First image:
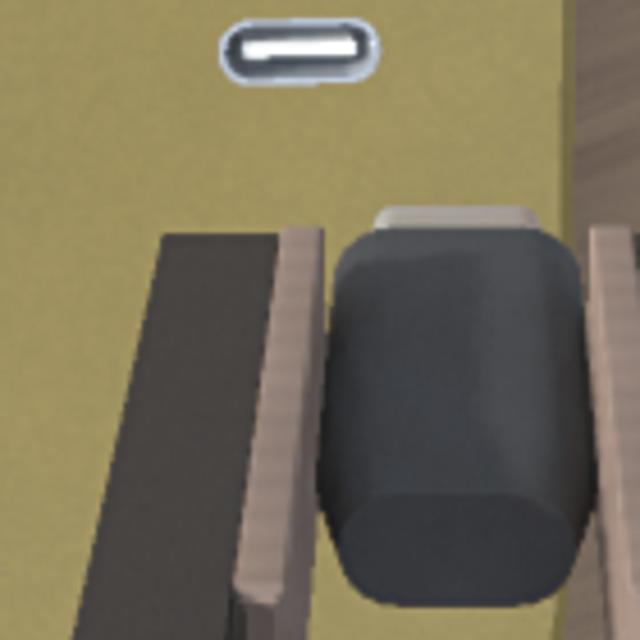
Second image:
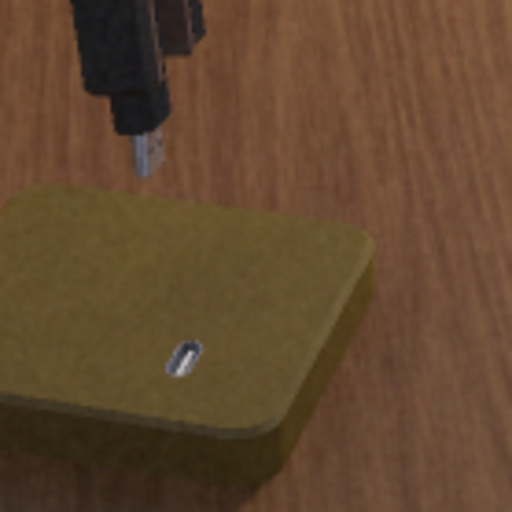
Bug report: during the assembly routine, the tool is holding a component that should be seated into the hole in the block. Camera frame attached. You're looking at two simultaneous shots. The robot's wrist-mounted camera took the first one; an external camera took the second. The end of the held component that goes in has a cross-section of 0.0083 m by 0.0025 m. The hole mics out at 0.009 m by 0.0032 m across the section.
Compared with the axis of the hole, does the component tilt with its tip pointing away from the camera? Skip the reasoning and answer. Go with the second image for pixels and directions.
no
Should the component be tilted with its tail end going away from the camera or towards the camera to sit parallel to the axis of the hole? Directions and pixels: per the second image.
towards
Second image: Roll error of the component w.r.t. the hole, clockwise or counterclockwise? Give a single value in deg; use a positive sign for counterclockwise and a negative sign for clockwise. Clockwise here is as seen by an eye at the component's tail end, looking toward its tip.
1
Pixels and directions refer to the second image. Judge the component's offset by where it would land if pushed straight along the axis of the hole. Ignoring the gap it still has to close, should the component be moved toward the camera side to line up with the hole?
No
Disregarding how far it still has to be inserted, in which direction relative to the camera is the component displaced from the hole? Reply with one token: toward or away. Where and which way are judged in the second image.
toward
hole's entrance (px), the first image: [299, 51]
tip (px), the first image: [457, 227]
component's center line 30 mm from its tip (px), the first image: [457, 511]
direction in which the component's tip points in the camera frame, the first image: [0.00, -0.40, 0.92]
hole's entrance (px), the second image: [184, 358]
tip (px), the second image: [150, 168]
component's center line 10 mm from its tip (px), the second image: [140, 103]
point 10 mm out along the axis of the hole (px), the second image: [181, 302]
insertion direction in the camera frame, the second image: [0.06, 0.89, 0.45]
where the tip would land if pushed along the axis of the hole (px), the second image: [161, 370]
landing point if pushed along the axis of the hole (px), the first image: [368, 87]
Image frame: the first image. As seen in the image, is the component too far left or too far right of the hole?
Too far right
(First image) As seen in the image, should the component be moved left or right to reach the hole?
Left
